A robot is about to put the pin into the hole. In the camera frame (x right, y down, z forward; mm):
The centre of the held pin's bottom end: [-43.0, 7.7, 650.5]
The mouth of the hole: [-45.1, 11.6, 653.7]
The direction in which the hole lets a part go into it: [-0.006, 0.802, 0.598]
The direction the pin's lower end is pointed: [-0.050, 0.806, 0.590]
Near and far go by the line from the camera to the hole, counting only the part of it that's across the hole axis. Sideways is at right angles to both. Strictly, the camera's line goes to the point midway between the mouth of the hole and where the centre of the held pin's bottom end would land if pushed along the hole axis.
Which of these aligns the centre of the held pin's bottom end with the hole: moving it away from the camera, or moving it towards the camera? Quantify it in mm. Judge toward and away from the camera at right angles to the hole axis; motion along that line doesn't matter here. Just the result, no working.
0 mm
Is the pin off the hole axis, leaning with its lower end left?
Yes
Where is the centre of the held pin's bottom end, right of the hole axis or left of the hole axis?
Right
